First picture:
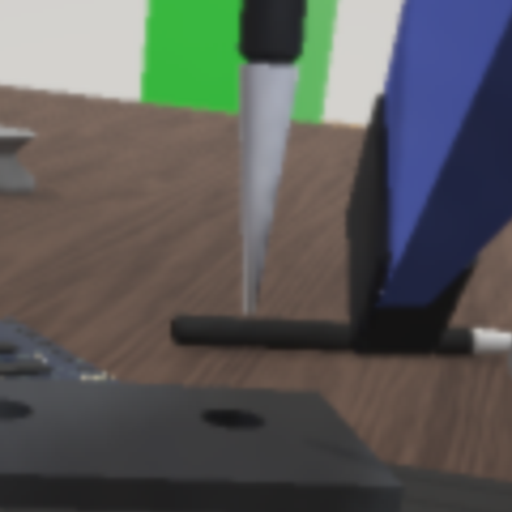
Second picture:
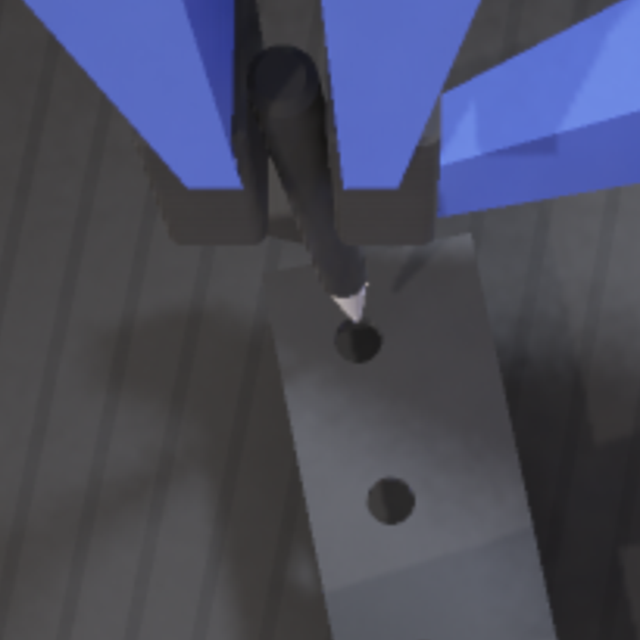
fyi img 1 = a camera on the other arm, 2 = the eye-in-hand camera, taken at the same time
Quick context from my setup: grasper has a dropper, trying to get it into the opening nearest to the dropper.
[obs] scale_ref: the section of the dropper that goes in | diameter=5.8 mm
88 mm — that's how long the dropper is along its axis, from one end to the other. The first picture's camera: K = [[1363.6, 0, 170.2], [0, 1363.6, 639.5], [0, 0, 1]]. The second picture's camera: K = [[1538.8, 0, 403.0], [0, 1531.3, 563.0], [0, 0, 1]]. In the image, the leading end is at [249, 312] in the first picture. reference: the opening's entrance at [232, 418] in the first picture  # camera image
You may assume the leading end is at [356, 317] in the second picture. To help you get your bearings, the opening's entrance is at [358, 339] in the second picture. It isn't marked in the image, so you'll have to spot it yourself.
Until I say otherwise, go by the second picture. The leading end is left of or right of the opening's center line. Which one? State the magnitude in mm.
right, 0.1 mm

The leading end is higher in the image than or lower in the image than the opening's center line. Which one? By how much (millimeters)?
higher, 0.5 mm

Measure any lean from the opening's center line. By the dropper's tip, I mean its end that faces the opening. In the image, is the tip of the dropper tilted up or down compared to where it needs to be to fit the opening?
up

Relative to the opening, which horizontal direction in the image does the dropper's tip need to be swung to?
Left

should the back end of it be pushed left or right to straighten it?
right
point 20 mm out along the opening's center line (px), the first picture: [255, 222]
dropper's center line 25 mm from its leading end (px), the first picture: [270, 42]
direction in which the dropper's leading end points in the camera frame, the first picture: [-0.06, 0.92, 0.40]
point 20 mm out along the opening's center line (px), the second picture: [354, 303]
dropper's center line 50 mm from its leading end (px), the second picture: [323, 213]
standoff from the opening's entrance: 11.2 mm
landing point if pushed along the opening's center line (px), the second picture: [359, 336]
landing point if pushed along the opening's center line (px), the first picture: [237, 419]

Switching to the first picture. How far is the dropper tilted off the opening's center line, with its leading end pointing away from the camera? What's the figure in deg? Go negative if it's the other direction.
-2

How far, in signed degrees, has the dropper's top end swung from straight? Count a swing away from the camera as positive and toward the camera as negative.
+2°
